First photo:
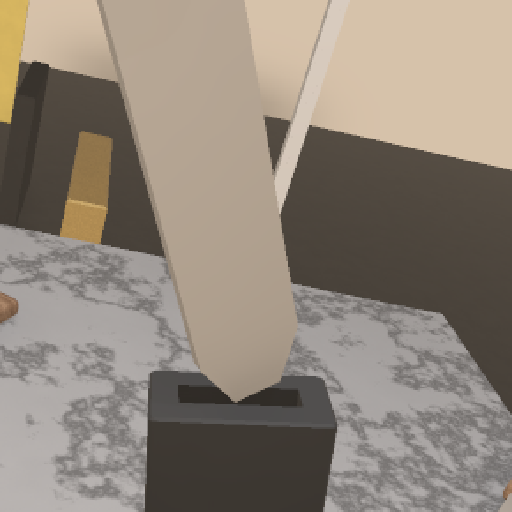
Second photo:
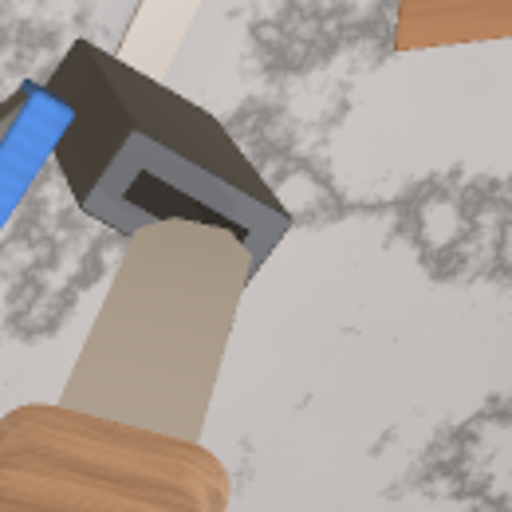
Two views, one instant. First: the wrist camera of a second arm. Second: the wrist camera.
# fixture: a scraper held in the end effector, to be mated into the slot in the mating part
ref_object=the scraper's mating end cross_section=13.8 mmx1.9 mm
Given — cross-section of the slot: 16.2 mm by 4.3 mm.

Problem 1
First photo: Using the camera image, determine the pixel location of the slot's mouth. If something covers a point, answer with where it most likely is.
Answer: (239, 395)
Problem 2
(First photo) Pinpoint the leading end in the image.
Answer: (255, 390)
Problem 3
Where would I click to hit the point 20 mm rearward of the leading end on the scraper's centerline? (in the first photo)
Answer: (229, 268)
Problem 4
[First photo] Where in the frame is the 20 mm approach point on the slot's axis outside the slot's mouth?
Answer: (253, 257)
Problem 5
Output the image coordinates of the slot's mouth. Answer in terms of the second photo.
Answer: (186, 214)
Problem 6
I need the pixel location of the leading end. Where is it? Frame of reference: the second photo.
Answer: (200, 227)
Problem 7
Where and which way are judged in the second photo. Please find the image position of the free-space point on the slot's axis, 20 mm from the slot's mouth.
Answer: (220, 270)
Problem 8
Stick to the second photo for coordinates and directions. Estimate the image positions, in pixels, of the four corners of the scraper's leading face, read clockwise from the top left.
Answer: (174, 217), (228, 229), (226, 237), (172, 224)
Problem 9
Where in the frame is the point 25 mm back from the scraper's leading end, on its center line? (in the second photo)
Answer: (172, 301)
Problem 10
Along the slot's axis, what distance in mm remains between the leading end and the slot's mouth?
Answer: 1 mm
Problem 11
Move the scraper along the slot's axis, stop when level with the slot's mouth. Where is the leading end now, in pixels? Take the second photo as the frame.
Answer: (198, 223)
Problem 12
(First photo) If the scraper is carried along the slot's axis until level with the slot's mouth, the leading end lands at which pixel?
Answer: (255, 397)
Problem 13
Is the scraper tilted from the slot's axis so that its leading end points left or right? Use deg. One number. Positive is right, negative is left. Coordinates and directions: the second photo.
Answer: 18
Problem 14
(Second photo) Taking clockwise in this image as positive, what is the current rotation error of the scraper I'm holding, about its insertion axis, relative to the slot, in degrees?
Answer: -22°
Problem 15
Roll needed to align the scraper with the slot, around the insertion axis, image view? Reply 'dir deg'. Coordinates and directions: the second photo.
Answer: cw 22
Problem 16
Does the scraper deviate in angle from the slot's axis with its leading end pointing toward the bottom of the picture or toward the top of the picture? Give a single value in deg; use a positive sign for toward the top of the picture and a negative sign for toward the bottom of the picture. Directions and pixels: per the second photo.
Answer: 2
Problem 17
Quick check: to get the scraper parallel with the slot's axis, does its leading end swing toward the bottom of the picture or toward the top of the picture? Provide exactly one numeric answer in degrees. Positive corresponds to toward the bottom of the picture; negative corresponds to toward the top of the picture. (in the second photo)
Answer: 2
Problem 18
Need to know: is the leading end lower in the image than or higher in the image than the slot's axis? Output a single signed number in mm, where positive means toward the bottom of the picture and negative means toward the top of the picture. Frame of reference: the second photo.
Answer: 1
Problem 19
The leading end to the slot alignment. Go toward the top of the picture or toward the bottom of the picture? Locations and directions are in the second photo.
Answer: up
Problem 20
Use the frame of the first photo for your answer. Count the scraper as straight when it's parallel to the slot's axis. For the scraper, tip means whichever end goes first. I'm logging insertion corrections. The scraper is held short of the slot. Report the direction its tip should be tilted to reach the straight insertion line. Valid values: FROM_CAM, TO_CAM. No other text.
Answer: TO_CAM
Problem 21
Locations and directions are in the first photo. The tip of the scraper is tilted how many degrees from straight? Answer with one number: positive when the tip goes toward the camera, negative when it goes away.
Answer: -13°
